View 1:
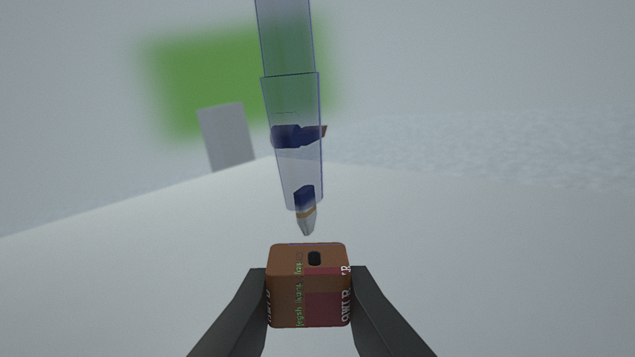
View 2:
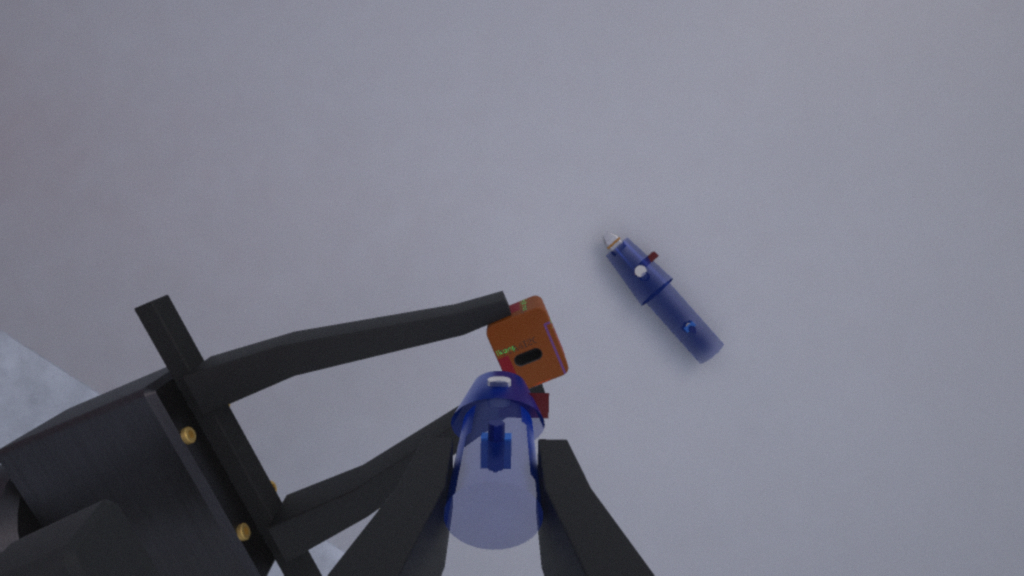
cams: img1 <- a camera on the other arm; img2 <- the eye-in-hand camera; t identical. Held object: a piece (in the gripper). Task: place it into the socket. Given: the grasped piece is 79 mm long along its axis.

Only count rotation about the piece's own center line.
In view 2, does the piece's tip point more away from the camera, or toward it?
Away
